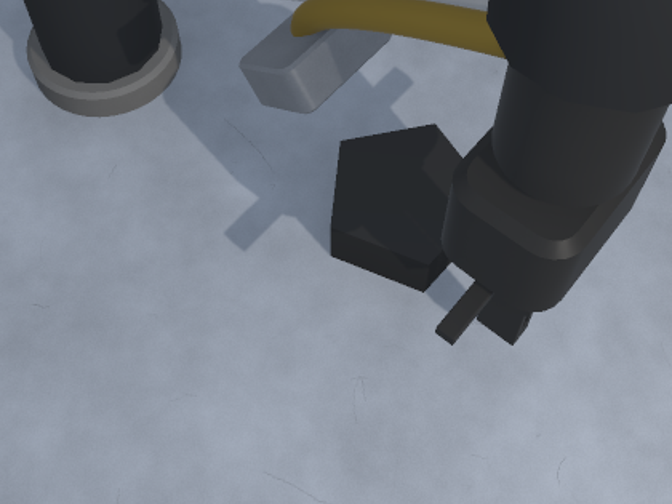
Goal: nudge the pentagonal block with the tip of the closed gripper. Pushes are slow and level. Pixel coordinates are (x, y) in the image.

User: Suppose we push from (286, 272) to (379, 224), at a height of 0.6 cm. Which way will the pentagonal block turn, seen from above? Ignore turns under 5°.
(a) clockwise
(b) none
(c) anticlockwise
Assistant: b
